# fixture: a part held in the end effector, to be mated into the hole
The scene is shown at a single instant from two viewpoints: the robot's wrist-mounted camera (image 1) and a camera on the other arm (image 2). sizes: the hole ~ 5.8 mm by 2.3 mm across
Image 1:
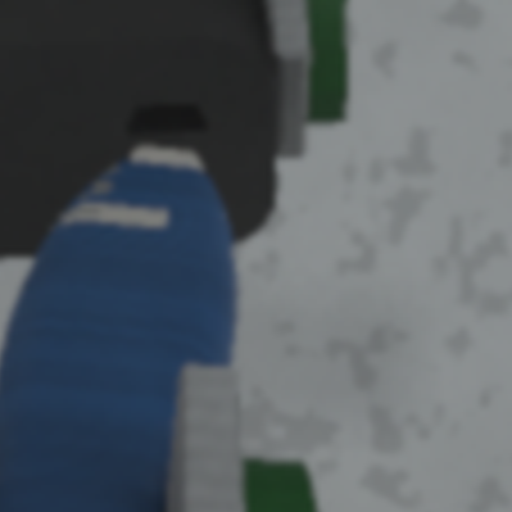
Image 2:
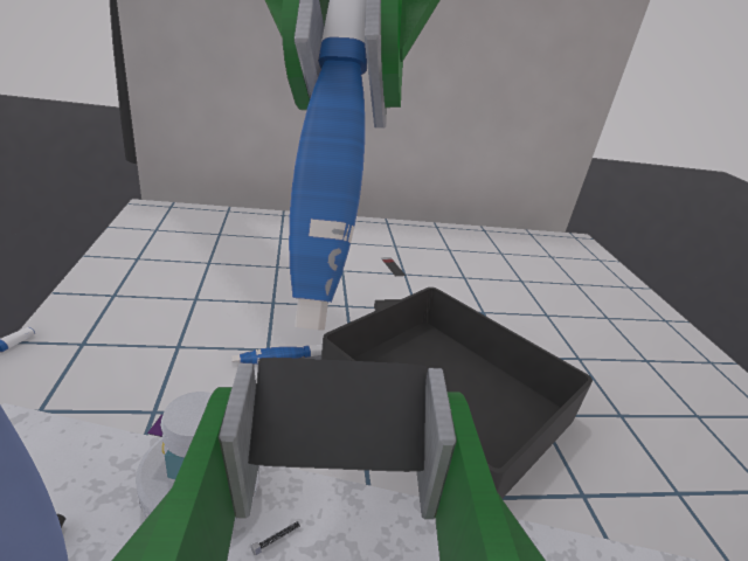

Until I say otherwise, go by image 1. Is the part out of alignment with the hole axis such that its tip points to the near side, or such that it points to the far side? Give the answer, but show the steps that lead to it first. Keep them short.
Tip at (166, 161)
30 mm back along its center line: (114, 364)
If it were straight, that would be at (160, 453)
The difference has a component of 81.2 px to the near side
At about 15.21 px/mm, that's 81.2 / 15.21 = 5.3 mm
Its back end leans asin(5.3 / 30) = 10° that way, so its tip points to the far side
Final answer: far side
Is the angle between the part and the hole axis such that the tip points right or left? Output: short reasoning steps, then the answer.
Tip at (166, 161)
30 mm back along its center line: (114, 364)
If it were straight, that would be at (160, 453)
The difference has a component of 46.6 px left
At about 19.13 px/mm, that's 46.6 / 19.13 = 2.4 mm
Its back end leans asin(2.4 / 30) = 5° that way, so its tip points right
Final answer: right
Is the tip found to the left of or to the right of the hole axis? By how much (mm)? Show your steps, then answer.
Tip at (166, 161), hole at (167, 119)
Gap along the axis ≈ 5.8 mm
Pushed straight in, it lands at (166, 119)
Its miss has a component of 0.3 px left
Scale that way ≈ 14.33 px/mm
Offset = 0.3 / 14.33 = 0.0 mm
Final answer: 0.0 mm
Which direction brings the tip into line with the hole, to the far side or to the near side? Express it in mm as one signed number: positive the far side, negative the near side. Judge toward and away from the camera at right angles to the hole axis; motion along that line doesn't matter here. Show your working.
Image 1: tip at (166, 161), hole at (167, 119)
Image 2: tip at (308, 328), hole at (305, 362)
Let g be the gap along the axis, d the offset away from image 1's camera, and s the offset to the right in image 1
s ≈ 0.0 mm
In image 1 it looks 2.9 mm out along the axis: 0.49 g + 0.87 d = 2.9
In image 2 it looks 5.8 mm out along the axis: 1.0 g - 0.1 d - 0.02 s = 5.8
Solving: g = 5.8 mm, d = 0.1 mm
Final answer: -0.1
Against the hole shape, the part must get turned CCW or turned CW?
CCW
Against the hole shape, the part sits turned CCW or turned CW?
CW
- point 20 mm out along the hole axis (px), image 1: (164, 282)
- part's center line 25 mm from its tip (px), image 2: (326, 186)
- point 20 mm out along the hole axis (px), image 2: (314, 250)
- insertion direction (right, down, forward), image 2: [-0.04, 0.97, -0.25]
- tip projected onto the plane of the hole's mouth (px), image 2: (305, 362)
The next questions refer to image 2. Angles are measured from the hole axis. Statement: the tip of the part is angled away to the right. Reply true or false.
false
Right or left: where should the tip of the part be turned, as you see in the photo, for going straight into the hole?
right
